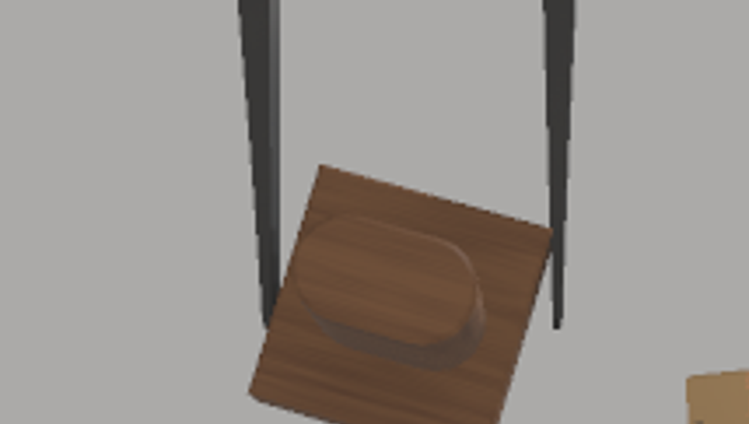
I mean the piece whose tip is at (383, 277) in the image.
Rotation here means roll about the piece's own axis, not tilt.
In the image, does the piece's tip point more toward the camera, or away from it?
toward

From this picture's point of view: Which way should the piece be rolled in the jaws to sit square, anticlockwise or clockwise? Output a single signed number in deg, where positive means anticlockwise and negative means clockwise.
18

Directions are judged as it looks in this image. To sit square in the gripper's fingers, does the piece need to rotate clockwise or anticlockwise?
anticlockwise
